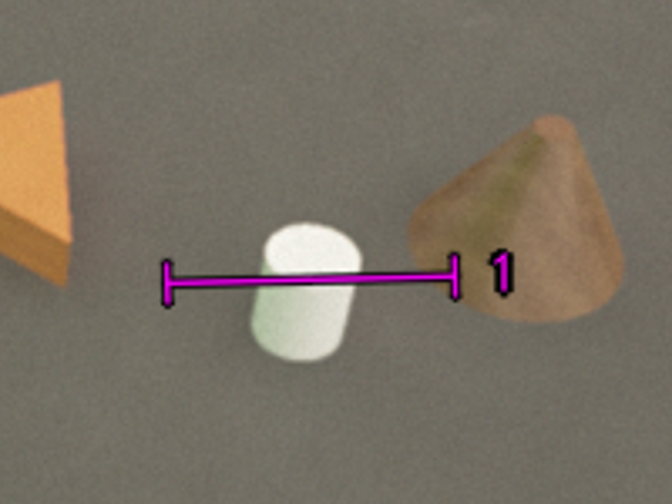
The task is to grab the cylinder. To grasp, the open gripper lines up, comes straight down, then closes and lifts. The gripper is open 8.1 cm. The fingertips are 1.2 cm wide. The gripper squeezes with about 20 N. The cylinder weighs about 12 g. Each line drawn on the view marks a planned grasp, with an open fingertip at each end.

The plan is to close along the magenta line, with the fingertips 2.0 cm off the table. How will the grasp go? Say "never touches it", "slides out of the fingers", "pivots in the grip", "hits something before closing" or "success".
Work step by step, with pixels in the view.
Open fingertips: (167, 283) and (454, 276)
Way in: clear.
The fingers overlap it by 0.8 cm from their tips.
Width at the pads: 2.4 cm
Once gripped, the pads press on it head-on.
Weight: about 12 g
Center of mass: (304, 293), 0.1 cm horizontally from the middle of where it's gripped
The pads can hold that.
Answer: success
